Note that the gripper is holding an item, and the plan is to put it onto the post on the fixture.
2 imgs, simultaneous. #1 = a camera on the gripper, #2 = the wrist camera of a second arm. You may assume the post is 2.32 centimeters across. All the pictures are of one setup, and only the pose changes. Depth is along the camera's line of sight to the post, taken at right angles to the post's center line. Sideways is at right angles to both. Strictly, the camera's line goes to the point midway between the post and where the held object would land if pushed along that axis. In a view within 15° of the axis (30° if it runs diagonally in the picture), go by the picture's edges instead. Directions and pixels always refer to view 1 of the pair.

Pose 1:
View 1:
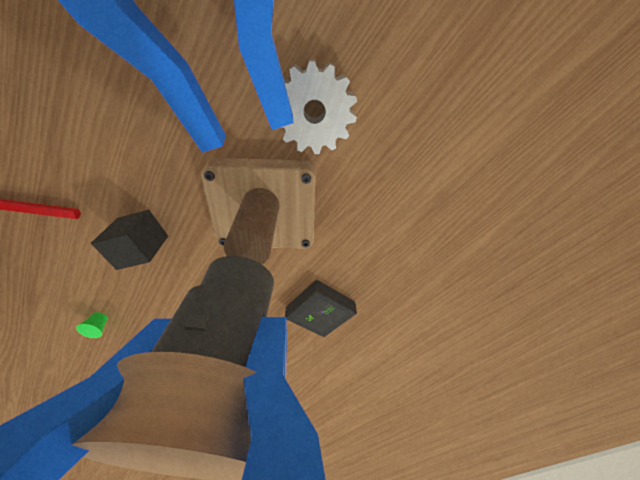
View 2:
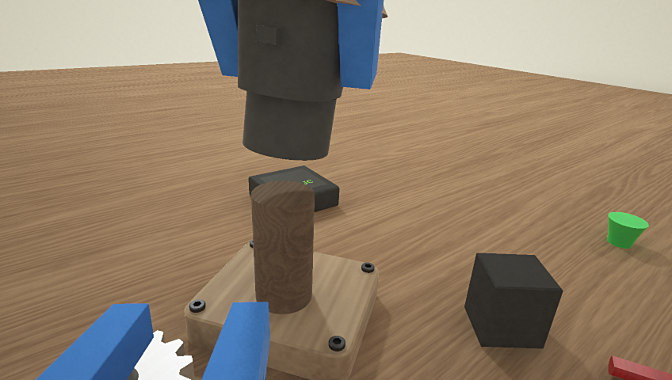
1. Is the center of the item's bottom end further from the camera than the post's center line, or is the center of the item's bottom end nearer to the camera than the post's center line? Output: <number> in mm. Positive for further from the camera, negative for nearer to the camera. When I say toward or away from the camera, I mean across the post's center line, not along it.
3.0

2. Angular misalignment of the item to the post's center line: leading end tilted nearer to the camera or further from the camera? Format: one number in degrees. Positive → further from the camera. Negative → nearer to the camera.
-8

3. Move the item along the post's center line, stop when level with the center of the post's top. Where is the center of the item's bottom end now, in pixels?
[248, 255]

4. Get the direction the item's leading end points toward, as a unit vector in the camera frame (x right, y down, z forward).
[0.07, -0.68, 0.73]

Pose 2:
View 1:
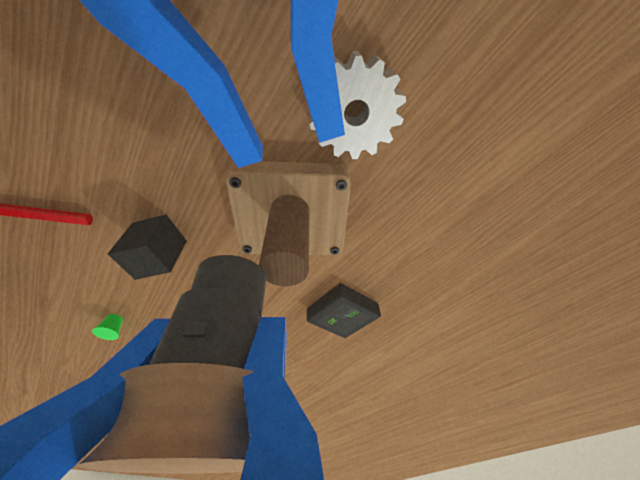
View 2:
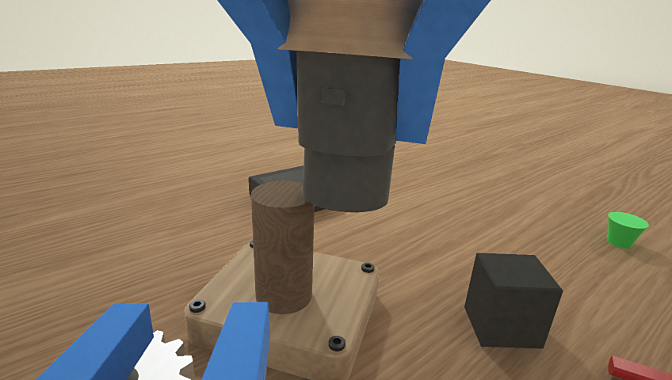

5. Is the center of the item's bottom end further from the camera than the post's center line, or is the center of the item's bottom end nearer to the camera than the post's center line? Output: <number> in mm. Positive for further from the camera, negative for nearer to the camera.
7.2

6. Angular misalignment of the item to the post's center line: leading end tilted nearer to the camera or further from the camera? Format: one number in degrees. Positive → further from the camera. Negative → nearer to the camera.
-6

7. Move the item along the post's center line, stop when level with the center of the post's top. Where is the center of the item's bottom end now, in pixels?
[233, 272]

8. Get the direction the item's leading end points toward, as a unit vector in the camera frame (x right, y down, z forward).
[-0.02, -0.74, 0.67]

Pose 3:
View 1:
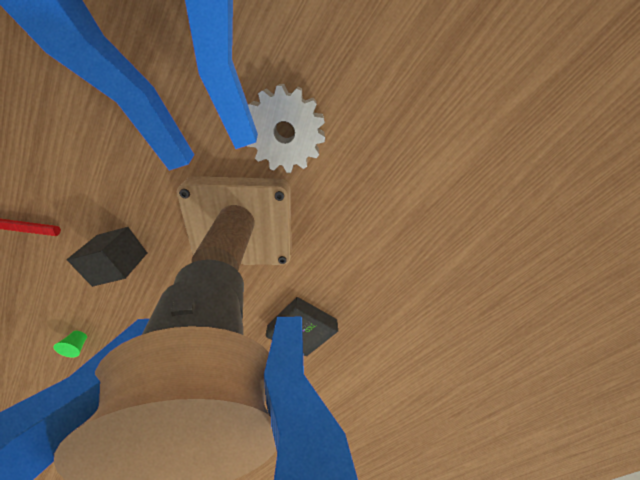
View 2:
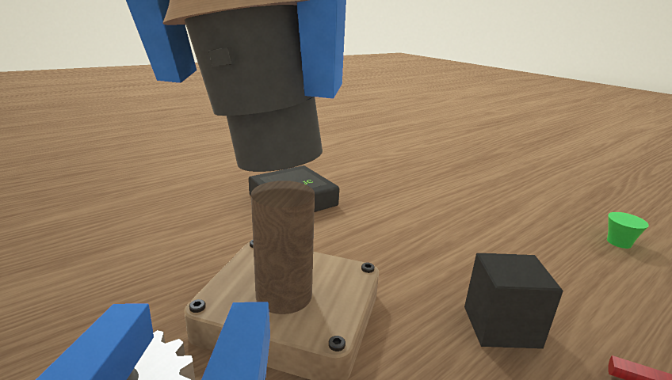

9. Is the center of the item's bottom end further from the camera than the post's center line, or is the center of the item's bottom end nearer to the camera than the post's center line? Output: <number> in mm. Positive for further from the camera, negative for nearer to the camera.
0.4

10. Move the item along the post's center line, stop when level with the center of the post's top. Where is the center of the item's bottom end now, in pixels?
[218, 267]

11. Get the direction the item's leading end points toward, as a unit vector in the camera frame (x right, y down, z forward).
[-0.20, -0.54, 0.82]

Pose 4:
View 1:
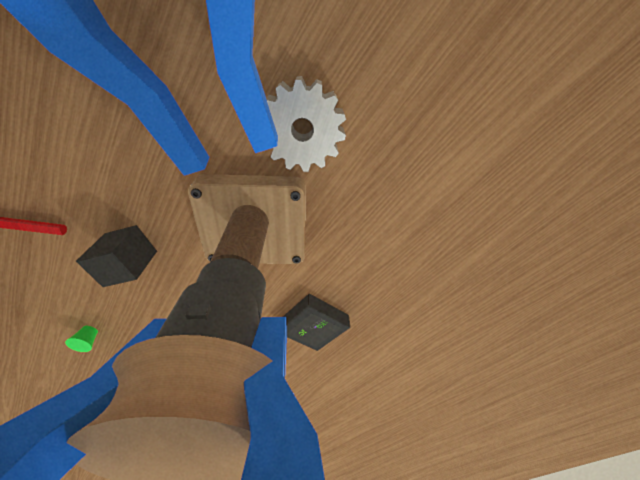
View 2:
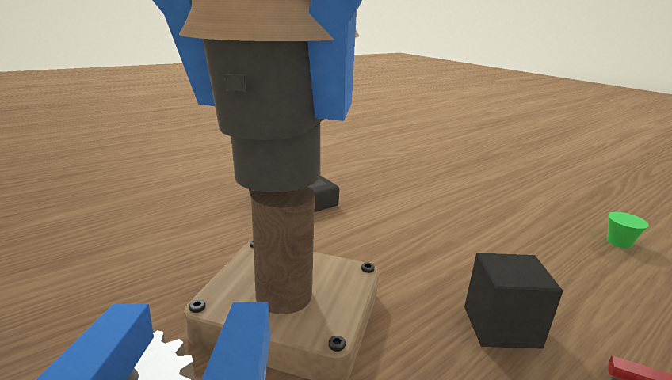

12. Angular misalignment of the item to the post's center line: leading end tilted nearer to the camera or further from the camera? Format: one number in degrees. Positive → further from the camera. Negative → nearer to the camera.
1

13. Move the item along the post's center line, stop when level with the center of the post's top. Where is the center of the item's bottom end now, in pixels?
[236, 272]

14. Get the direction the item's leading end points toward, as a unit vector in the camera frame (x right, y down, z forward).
[-0.04, -0.59, 0.81]

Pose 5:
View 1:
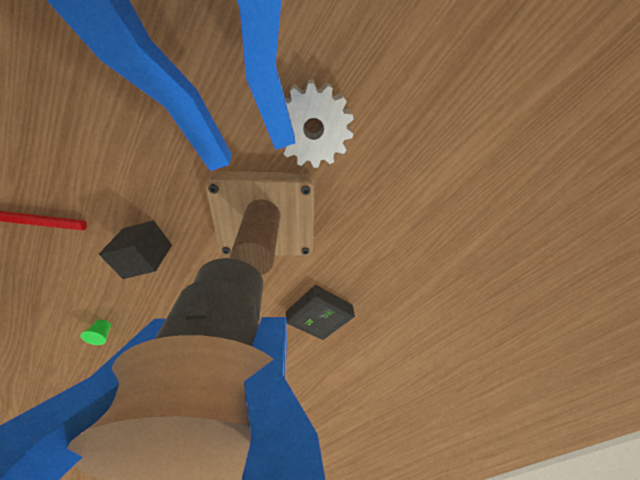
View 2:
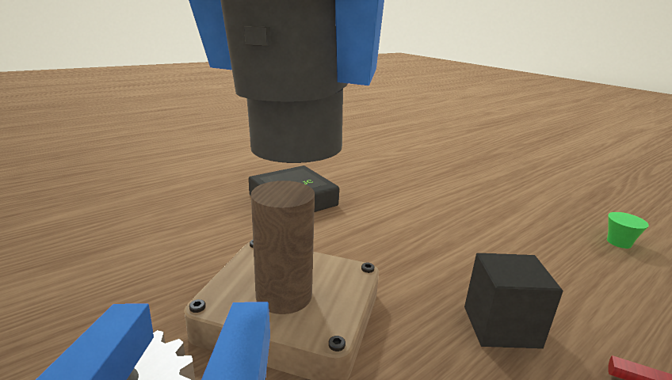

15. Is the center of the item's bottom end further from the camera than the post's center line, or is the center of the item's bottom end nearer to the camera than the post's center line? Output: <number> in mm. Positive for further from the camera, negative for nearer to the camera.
-0.7

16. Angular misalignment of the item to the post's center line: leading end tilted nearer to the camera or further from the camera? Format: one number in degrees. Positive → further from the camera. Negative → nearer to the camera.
1

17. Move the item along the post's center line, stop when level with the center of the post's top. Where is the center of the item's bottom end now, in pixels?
[238, 256]

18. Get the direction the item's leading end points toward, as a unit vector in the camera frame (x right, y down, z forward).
[-0.07, -0.59, 0.80]
